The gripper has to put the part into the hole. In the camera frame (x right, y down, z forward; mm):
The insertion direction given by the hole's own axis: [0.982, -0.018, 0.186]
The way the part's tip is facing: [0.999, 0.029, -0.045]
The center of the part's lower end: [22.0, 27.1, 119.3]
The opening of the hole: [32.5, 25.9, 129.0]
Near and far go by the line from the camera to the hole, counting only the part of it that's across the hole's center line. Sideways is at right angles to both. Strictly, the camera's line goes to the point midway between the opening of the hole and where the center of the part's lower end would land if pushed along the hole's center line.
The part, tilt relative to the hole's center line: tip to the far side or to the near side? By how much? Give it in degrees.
Near side, 12°
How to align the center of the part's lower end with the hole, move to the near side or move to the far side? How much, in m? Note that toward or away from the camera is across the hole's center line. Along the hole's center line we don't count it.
Far side, 0.0072 m
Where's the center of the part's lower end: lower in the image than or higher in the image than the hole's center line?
Lower
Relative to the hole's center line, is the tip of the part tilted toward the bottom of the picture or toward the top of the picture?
Down
